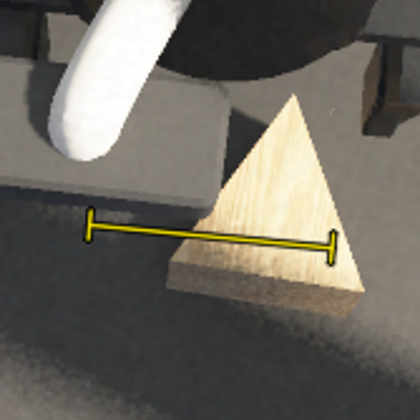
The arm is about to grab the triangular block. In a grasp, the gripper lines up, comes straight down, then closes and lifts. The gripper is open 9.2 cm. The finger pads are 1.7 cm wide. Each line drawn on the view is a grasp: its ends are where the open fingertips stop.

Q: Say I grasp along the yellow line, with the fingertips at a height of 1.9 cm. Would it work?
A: No.
